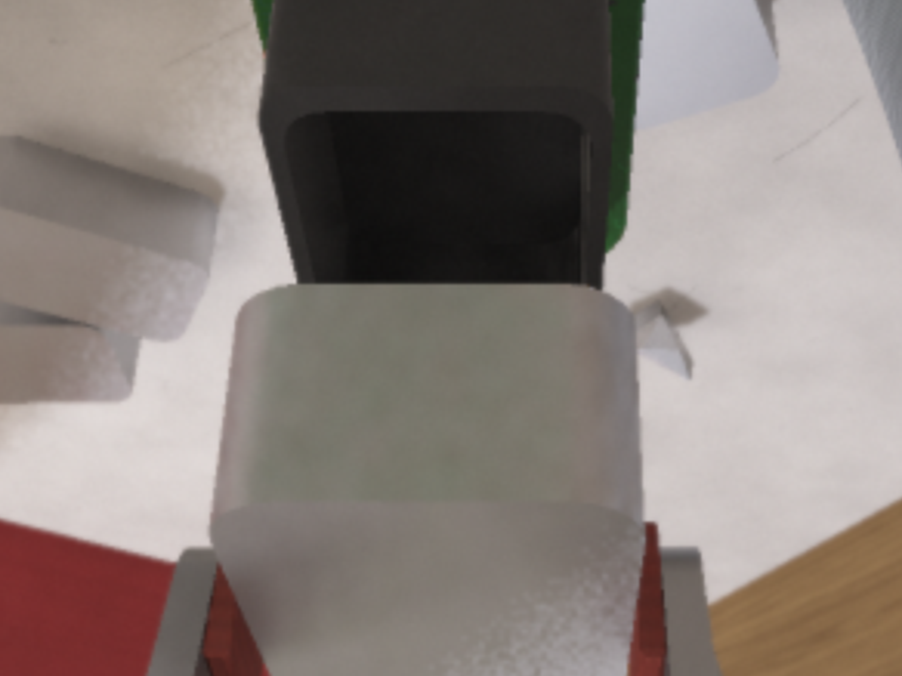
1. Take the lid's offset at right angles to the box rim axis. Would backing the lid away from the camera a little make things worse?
Yes
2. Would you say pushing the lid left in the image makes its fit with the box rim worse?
No
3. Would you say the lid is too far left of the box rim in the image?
No
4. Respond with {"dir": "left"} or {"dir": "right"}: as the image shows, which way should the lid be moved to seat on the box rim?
{"dir": "left"}
